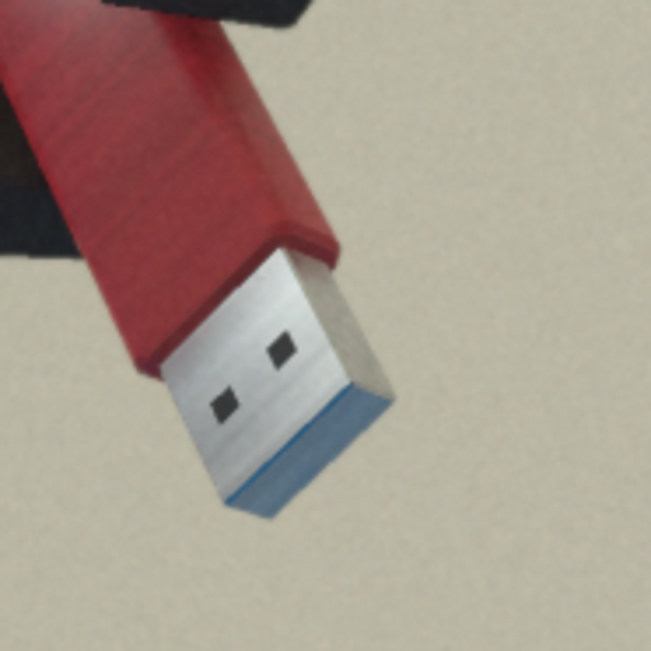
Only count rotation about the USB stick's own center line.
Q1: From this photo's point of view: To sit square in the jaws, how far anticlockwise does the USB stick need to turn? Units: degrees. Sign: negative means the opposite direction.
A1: +10

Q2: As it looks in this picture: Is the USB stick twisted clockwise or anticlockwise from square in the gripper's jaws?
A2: Clockwise

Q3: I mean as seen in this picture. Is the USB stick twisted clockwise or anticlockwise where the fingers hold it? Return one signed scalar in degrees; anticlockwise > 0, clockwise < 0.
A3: -10

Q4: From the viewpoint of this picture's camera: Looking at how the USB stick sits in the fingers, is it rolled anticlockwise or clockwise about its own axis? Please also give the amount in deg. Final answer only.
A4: 10° clockwise
